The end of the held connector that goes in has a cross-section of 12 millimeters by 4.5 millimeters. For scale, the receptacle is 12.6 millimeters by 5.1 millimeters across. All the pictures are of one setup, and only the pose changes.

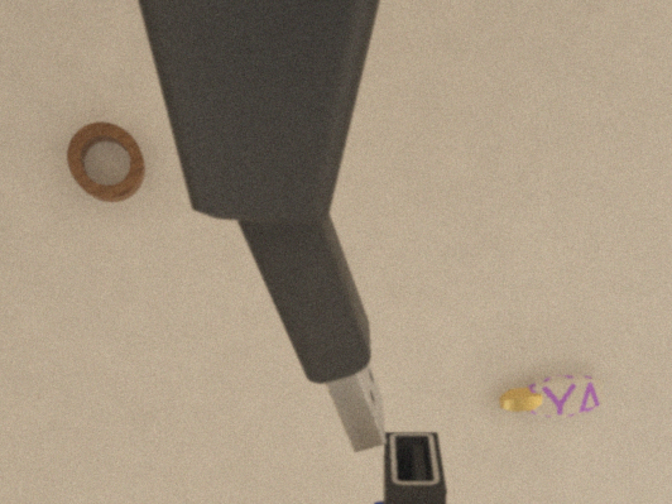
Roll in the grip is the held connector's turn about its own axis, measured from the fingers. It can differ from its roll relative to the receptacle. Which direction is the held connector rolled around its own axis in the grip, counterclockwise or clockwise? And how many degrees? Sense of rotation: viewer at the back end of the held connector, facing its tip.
Clockwise, 0.9°
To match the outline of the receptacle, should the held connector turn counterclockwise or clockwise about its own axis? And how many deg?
Clockwise, 0.8°
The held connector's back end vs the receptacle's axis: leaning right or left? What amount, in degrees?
Left, 18.0°
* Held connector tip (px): (369, 424)
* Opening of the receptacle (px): (413, 457)
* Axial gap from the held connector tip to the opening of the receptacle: 4.3 mm

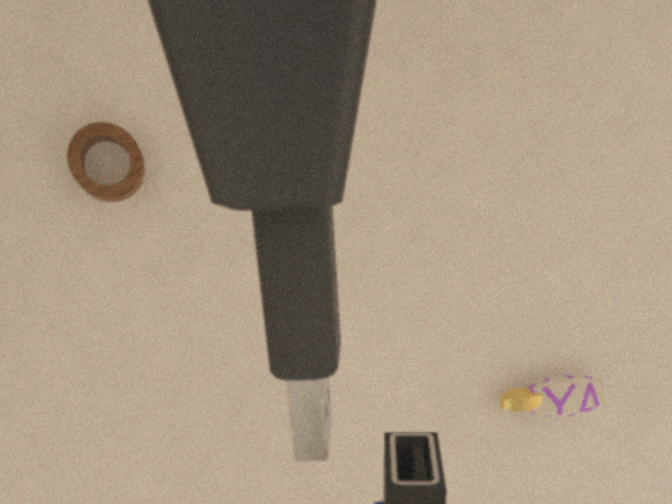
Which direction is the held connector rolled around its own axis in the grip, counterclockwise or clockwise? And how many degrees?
0.0°
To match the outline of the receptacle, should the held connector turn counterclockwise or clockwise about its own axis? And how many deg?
0.0°
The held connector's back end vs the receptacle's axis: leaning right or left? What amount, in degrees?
Left, 2.2°
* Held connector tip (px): (314, 440)
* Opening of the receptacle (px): (413, 457)
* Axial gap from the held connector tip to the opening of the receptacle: 2.7 mm

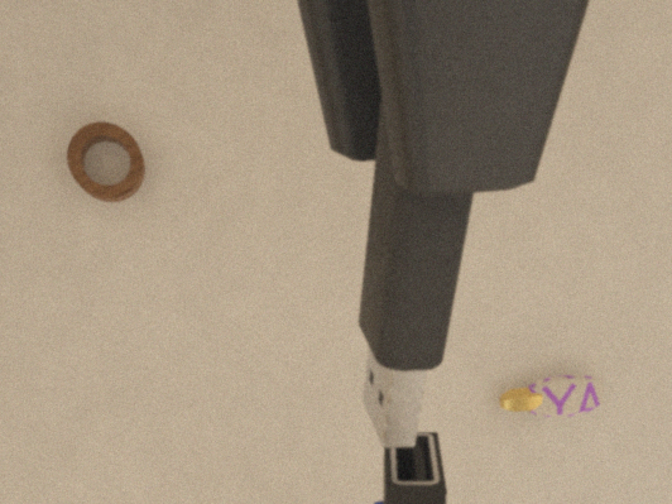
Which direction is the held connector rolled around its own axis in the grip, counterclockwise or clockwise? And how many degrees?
Clockwise, 6.2°
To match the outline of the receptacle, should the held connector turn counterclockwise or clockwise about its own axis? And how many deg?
Clockwise, 13.5°
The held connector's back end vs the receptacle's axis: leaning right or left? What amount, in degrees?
Right, 6.3°
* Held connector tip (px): (387, 423)
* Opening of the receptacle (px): (413, 457)
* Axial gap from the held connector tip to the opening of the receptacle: 5.2 mm

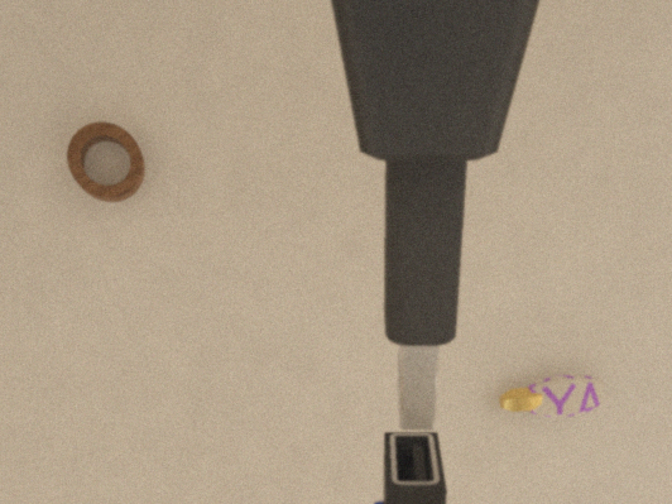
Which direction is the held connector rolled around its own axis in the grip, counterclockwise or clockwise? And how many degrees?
0.0°
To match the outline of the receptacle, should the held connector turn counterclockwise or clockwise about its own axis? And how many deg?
0.0°
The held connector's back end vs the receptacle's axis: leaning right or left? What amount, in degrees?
0.0°
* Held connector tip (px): (415, 409)
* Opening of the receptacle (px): (413, 457)
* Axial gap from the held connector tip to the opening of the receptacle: 7.6 mm

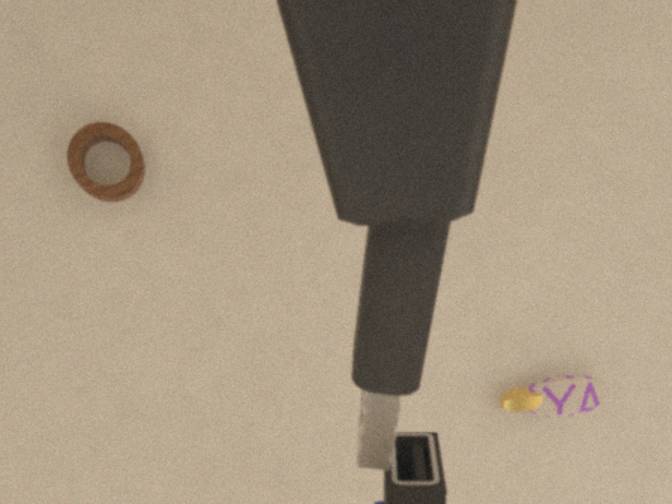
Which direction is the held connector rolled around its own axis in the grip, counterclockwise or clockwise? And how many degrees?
Counterclockwise, 3.6°
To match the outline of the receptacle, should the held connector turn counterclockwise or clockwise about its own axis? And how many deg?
0.0°
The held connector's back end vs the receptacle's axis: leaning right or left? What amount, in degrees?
Right, 7.3°
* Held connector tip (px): (373, 444)
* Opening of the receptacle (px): (413, 457)
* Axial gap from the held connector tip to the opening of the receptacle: 2.2 mm

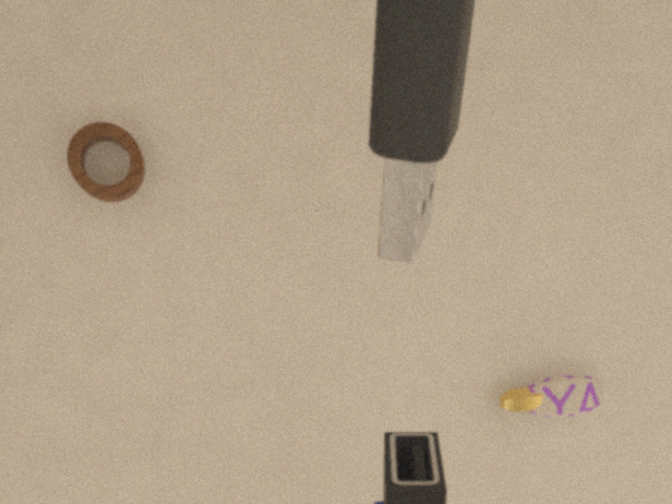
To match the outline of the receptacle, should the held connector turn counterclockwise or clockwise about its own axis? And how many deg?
Counterclockwise, 12.8°
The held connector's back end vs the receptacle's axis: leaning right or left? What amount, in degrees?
Right, 4.1°
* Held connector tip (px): (404, 241)
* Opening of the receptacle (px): (413, 457)
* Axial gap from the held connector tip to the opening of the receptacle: 29.0 mm

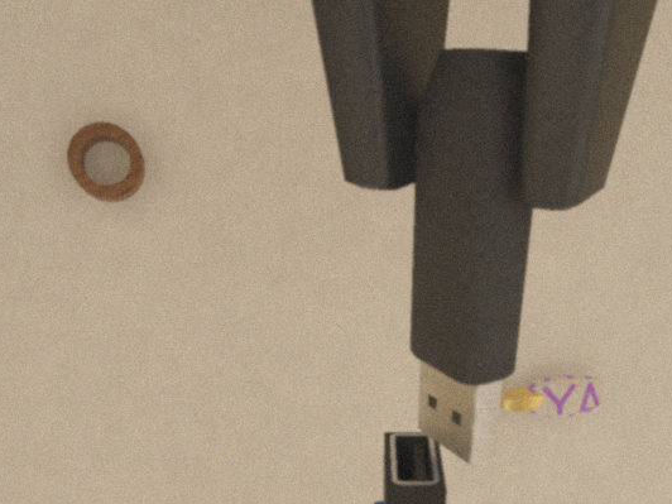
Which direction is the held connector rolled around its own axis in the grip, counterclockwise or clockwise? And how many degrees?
Clockwise, 28.3°
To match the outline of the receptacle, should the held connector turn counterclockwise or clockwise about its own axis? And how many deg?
Clockwise, 32.2°
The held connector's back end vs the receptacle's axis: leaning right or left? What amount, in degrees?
0.0°
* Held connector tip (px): (455, 442)
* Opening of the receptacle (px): (413, 457)
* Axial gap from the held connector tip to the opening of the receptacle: 2.5 mm

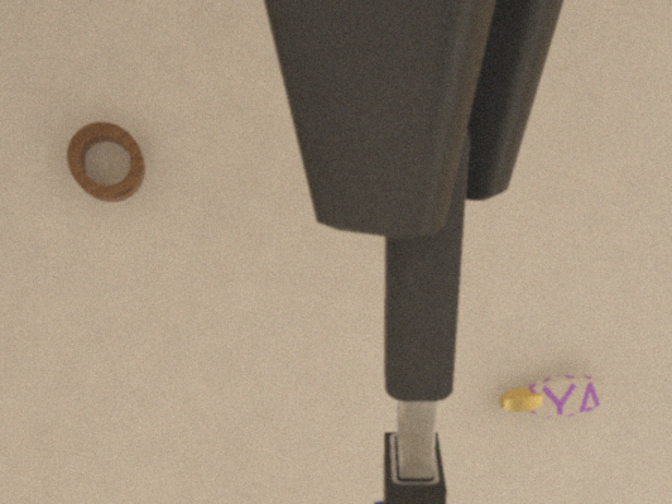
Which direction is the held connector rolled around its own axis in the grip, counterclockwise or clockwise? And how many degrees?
Counterclockwise, 27.1°
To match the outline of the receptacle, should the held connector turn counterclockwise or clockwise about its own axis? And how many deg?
0.0°
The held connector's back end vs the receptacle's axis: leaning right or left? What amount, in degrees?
0.0°
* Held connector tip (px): (414, 456)
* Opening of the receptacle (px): (413, 457)
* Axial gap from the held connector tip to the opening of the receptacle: 0.2 mm
